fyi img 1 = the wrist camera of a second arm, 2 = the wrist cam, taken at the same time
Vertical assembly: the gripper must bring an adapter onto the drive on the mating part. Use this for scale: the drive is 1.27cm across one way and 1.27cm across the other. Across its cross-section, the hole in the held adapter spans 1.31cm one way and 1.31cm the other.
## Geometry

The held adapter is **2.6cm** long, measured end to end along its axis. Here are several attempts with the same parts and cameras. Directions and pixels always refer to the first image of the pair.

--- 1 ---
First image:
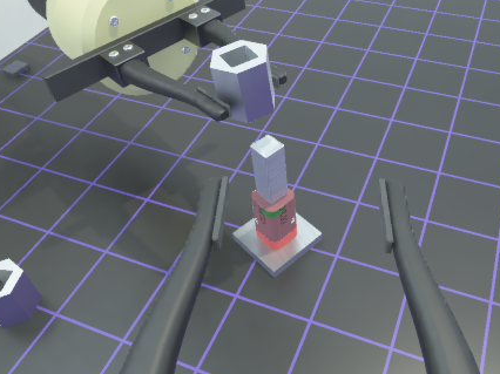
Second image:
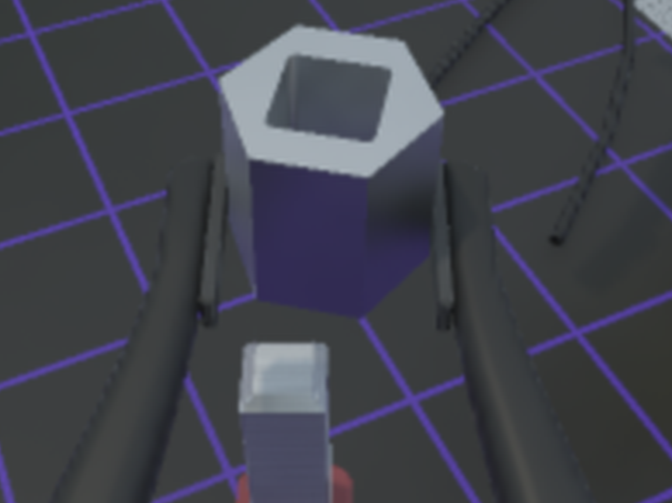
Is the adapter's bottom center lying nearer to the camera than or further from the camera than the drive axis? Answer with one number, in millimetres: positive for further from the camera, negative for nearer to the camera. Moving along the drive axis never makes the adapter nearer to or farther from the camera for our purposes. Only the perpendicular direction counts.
-4
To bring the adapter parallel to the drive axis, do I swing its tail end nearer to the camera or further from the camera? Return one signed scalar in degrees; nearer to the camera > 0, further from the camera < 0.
2
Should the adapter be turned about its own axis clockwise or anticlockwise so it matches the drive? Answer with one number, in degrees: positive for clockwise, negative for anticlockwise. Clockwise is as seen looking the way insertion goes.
-11
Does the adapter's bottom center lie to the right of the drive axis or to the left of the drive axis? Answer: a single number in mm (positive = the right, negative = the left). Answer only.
-6
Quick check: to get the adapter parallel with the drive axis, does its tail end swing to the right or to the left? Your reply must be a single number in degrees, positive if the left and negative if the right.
-4
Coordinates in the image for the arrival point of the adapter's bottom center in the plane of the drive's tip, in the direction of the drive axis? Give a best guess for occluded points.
[255, 149]
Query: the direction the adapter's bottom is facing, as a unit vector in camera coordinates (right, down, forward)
[0.10, 0.74, 0.67]

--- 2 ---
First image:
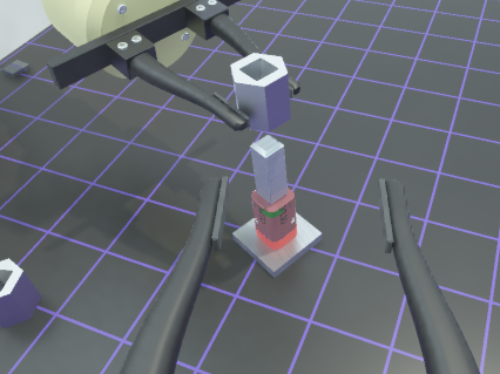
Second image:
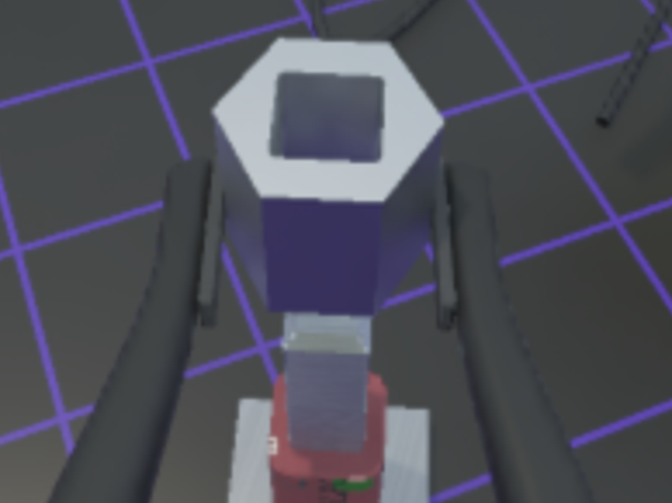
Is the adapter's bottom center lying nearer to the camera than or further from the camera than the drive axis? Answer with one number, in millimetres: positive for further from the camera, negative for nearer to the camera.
0
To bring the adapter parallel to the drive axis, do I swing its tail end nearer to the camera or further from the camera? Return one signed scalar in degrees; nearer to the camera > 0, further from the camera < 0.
0
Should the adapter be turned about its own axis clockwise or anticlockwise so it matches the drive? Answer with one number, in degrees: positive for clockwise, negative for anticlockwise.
0
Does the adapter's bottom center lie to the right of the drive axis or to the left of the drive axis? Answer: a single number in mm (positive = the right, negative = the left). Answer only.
0
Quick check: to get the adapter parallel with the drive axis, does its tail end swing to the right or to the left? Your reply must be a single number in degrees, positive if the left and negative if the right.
0
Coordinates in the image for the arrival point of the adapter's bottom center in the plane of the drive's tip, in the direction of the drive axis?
[267, 142]
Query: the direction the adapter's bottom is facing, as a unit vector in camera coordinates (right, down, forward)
[0.03, 0.72, 0.69]

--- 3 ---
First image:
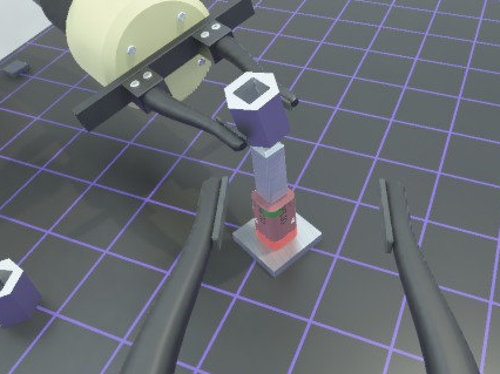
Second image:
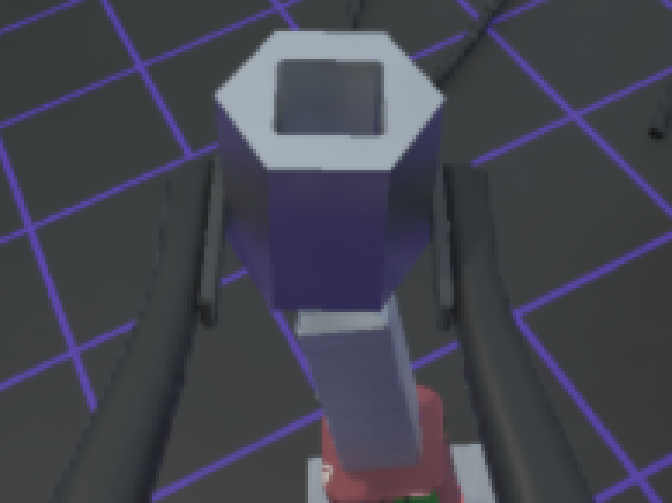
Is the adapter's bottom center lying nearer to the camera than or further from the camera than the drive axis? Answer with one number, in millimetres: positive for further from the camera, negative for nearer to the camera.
0
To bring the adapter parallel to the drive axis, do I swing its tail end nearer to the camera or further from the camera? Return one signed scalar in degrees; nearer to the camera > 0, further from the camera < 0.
-5
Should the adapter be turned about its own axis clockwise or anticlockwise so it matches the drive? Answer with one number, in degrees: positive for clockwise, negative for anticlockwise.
0
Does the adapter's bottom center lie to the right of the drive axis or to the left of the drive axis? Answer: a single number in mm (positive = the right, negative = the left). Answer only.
0
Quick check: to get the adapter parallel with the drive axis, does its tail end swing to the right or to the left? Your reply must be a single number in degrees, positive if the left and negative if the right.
-10
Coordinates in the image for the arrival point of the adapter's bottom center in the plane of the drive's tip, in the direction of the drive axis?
[266, 143]
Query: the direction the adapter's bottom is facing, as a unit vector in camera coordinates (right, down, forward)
[0.18, 0.63, 0.76]

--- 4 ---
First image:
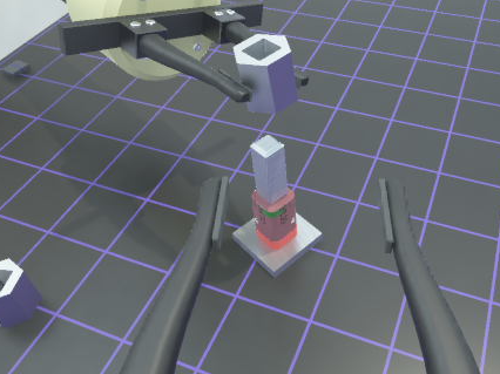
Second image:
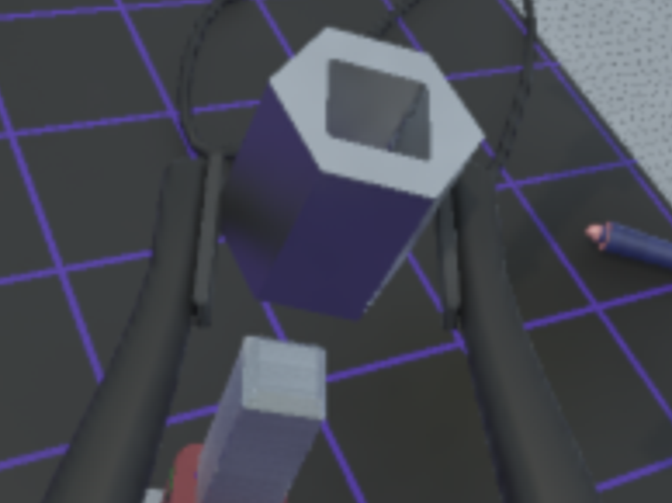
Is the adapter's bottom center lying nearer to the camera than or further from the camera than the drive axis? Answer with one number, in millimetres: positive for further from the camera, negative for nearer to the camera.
1
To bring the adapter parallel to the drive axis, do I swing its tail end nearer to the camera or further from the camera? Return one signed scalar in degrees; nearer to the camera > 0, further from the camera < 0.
1
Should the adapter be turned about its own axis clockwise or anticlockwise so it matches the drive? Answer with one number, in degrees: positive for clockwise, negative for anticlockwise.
-1
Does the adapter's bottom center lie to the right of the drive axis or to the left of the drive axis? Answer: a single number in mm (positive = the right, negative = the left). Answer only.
4
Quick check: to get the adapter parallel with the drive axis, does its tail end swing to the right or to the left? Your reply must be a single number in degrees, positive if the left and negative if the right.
-4
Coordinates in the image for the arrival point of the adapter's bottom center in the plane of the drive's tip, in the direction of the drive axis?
[275, 140]
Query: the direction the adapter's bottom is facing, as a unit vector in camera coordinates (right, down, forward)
[0.11, 0.72, 0.69]

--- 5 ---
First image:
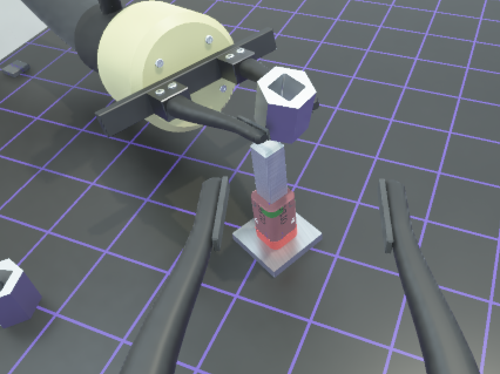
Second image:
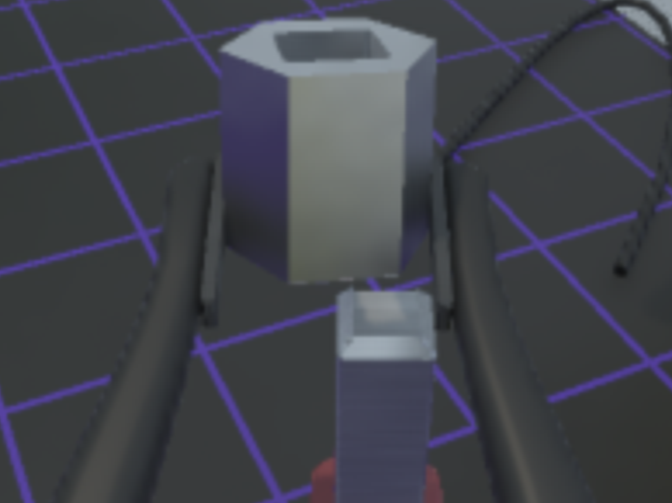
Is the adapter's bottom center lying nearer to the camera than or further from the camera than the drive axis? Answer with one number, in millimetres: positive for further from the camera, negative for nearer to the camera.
2
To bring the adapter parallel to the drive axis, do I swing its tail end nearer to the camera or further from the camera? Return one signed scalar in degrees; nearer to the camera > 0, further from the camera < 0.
-11
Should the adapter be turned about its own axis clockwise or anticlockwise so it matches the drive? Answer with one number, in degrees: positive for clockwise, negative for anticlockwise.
11
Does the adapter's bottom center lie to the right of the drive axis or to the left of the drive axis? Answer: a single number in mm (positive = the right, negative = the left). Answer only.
8
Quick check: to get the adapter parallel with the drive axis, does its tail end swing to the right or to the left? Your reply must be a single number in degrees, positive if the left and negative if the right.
8
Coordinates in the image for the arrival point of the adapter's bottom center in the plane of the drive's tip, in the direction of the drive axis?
[282, 138]
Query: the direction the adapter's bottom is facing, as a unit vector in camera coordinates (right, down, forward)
[-0.14, 0.59, 0.80]
